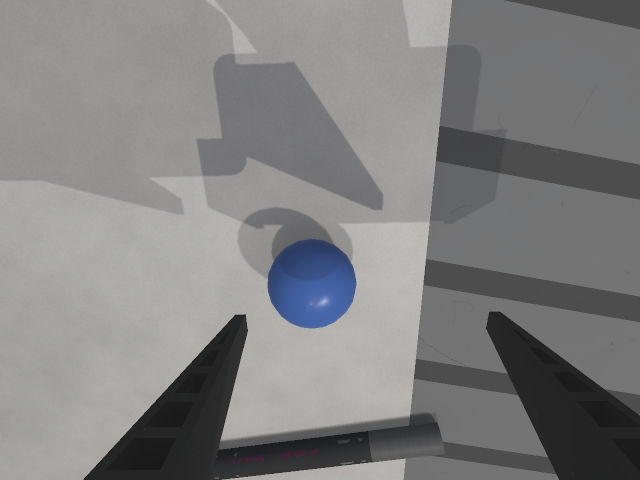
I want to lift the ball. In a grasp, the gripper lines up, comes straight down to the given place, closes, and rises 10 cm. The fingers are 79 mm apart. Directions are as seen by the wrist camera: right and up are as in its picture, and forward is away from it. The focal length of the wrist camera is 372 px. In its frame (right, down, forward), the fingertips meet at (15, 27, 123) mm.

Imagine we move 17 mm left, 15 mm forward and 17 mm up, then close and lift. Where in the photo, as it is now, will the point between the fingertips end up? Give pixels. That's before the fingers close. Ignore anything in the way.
(314, 267)

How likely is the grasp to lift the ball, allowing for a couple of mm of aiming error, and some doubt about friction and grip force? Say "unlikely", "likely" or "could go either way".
unlikely

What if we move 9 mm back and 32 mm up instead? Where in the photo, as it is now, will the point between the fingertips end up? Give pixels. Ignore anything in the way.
(369, 222)

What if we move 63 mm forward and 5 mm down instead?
(350, 304)
